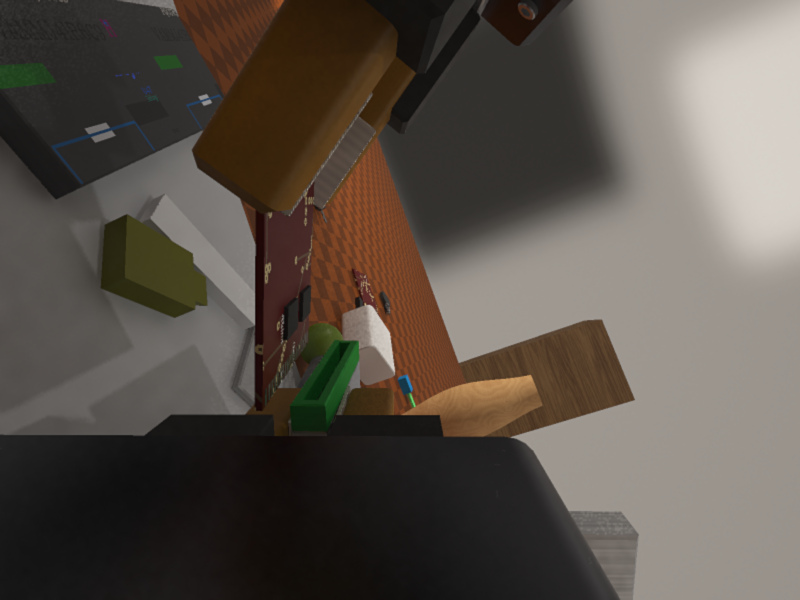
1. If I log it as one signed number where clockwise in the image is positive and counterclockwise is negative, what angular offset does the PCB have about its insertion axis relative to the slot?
-3°

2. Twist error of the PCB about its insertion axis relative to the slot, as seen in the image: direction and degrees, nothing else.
counterclockwise 3°

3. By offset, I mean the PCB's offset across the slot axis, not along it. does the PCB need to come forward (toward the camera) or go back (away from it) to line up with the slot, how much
back, 18.8 mm

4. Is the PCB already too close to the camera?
Yes

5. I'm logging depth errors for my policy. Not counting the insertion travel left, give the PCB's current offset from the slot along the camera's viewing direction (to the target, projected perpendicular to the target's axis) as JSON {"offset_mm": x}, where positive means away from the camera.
{"offset_mm": -18.8}

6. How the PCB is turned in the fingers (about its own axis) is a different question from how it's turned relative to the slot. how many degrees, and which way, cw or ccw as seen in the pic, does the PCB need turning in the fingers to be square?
3° ccw

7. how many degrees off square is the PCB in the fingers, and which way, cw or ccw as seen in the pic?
3° cw

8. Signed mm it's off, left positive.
11.4 mm

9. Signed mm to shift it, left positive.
-11.4 mm

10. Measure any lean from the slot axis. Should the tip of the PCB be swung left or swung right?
It should be swung right.
